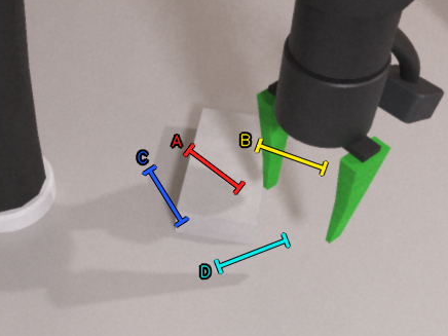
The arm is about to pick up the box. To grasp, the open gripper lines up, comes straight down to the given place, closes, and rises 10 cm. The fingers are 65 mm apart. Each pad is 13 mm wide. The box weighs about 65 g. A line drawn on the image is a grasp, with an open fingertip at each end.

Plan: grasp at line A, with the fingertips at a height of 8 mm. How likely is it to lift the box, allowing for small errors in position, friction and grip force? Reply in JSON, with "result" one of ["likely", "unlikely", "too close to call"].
{"result": "unlikely"}
